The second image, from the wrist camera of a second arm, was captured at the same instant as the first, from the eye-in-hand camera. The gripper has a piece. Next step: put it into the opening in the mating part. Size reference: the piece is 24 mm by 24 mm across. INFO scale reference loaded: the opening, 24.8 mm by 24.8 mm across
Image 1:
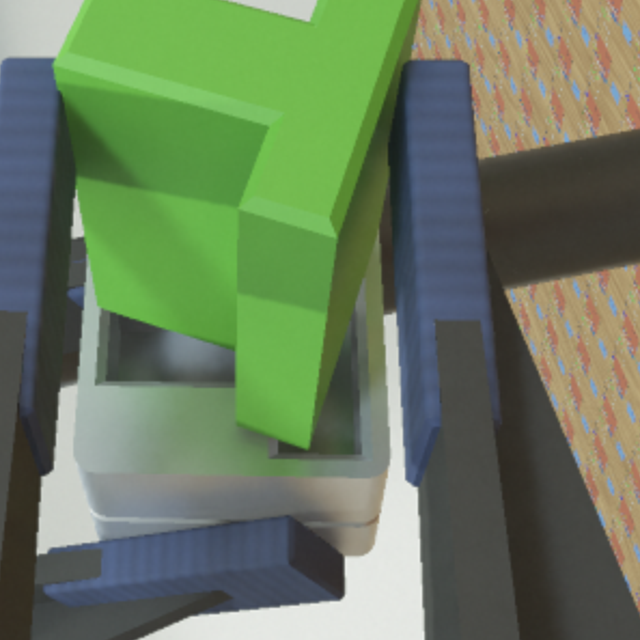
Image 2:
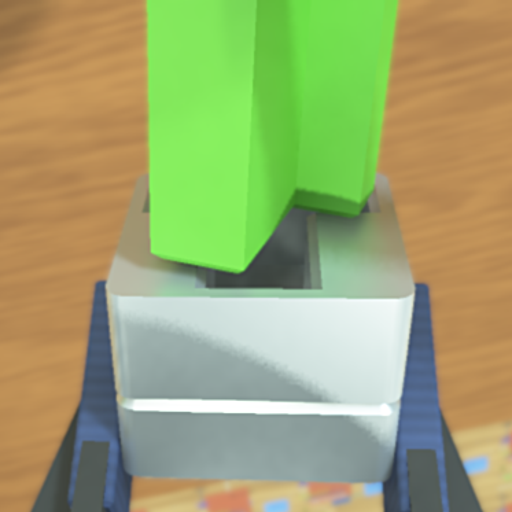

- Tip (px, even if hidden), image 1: [227, 304]
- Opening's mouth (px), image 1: [231, 330]
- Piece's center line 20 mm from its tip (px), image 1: [227, 208]
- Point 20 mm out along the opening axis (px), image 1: [226, 229]
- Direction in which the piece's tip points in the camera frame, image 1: [0.06, 0.53, 0.85]
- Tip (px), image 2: [237, 221]
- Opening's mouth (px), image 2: [259, 227]
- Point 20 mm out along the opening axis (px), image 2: [262, 38]
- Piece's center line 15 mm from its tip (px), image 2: [243, 82]
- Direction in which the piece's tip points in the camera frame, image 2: [0.00, 0.83, 0.56]
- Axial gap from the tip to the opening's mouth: 1 mm
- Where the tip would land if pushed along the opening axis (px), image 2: [237, 228]
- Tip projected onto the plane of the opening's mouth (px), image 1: [227, 308]

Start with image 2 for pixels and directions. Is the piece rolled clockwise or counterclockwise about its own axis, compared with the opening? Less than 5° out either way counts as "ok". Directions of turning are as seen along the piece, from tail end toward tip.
Clockwise

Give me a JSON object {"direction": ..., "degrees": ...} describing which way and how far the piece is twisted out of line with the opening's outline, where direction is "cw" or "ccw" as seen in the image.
{"direction": "cw", "degrees": 18}

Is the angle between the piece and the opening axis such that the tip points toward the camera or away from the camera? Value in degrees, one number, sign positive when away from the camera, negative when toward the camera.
-1

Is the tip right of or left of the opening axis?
Left

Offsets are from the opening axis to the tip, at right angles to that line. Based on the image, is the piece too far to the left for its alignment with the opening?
Yes

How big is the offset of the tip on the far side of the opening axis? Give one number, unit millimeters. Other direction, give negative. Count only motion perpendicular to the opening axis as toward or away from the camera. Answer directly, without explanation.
0

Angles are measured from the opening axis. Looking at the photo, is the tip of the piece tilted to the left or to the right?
To the left.

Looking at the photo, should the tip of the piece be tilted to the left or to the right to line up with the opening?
To the right.
